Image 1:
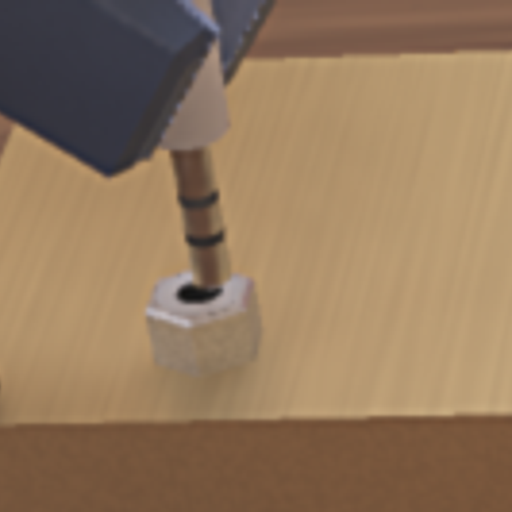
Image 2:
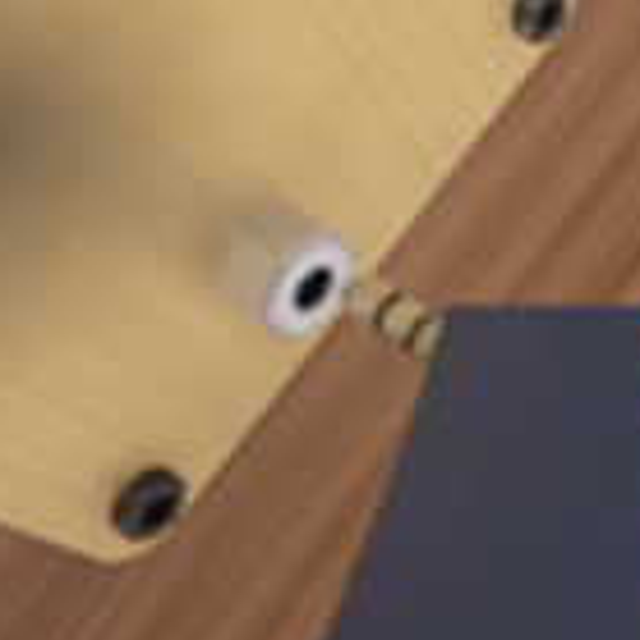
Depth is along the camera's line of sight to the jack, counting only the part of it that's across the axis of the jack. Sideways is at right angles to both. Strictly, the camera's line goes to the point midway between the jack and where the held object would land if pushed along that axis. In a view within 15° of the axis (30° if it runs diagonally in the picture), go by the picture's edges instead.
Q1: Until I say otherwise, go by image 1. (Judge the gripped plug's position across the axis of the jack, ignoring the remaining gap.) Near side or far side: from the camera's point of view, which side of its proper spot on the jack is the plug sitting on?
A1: Near side
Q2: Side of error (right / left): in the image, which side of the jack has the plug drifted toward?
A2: Right
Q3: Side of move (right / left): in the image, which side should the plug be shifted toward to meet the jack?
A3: Left
